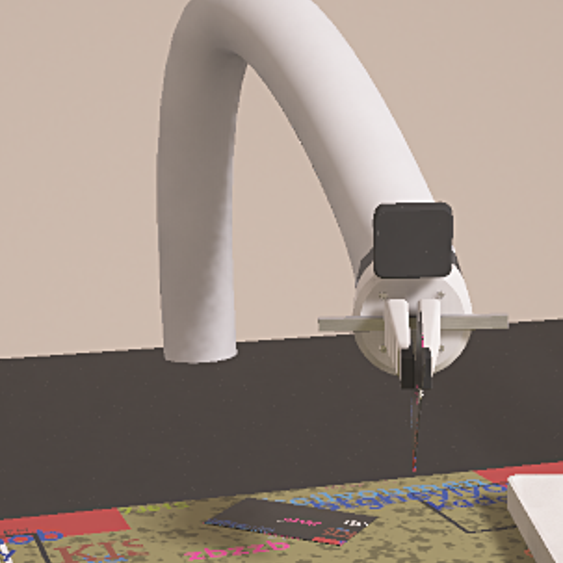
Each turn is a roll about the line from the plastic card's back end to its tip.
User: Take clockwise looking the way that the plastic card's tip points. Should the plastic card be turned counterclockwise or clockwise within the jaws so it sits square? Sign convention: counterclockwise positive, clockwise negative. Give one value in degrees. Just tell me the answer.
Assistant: -5
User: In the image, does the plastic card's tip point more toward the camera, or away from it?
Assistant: Toward
